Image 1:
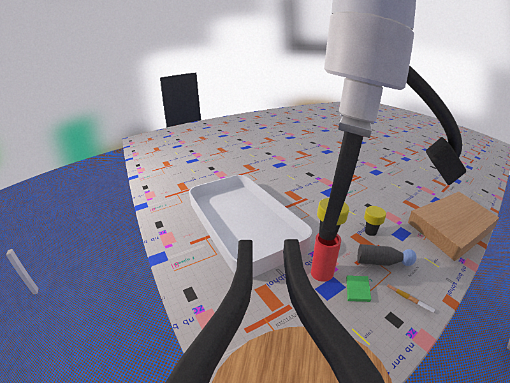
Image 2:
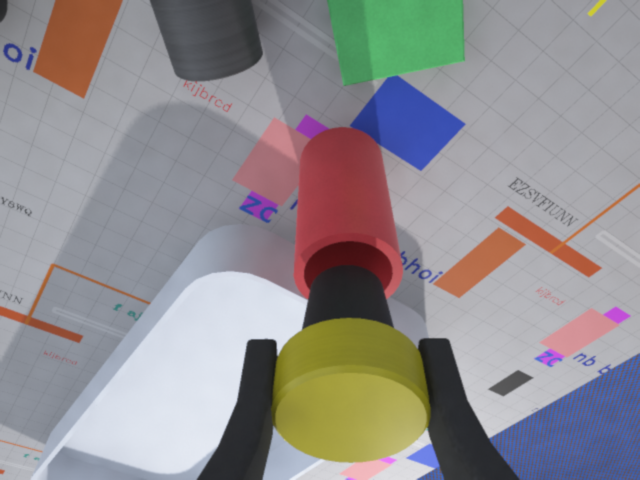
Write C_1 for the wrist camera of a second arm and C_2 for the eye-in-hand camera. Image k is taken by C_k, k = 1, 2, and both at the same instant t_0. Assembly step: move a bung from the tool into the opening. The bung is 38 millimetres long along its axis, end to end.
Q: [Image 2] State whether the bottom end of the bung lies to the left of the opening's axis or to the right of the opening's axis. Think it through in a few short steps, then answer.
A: Leading end at (346, 293), opening at (348, 274)
Gap along the axis ≈ 4.9 mm
Pushed straight in, it lands at (345, 280)
Its miss has a component of 2.5 px to the left
Scale that way ≈ 3.72 px/mm
Offset = 2.5 / 3.72 = 0.7 mm
Answer: Left
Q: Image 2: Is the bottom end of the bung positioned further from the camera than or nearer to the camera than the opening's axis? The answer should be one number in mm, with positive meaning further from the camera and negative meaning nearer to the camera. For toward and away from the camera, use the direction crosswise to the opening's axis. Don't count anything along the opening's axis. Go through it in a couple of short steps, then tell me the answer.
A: Image 2: leading end at (346, 293), opening at (348, 274)
Image 1: leading end at (327, 234), opening at (328, 238)
Let g be the gap along the axis, d the offset away from image 2's camera, and s the offset to the right in image 2
s ≈ -0.7 mm
In image 2 it looks 4.8 mm out along the axis: 0.7 g + 0.72 d = 4.8
In image 1 it looks -2.0 mm across the axis (right is positive): -1.0 d - 0.01 s = -2.0
Solving: g = 4.8 mm, d = 2.0 mm
Answer: 2.0
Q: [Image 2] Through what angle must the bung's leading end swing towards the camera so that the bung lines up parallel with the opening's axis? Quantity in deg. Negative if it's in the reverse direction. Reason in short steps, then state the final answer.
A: If it were straight, the bung would be seen about 46° from end-on
It's seen about 42° from end-on
Its rear end leans 46 - 42 = 4° nearer to the camera, so its leading end points further from the camera
Answer: 4
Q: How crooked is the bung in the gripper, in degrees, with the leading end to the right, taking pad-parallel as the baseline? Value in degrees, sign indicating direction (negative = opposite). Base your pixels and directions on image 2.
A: 1
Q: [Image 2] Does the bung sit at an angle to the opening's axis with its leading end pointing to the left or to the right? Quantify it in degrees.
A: 1° right
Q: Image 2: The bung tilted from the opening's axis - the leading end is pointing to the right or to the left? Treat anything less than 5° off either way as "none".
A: none
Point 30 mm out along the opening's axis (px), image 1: (332, 216)
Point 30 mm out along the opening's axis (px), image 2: (354, 369)
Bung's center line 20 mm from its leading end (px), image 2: (348, 352)
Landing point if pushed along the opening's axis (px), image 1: (326, 238)
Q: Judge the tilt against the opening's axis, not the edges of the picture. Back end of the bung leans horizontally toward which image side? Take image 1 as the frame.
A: Right
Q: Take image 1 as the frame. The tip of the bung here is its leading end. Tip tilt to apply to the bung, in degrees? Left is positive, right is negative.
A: -4°
